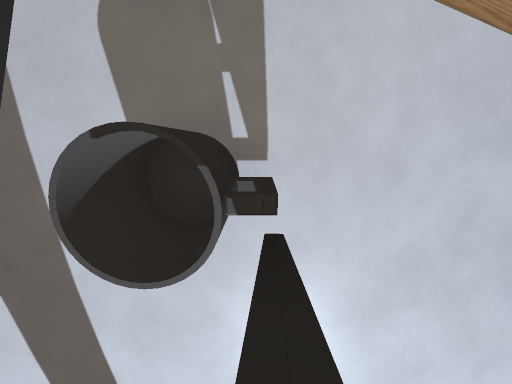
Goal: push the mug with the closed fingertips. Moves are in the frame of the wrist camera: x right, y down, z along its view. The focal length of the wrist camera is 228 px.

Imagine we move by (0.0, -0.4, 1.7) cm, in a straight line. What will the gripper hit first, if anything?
Nothing

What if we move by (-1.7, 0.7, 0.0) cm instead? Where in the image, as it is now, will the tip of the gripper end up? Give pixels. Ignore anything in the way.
(247, 253)

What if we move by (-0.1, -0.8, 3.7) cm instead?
(268, 223)
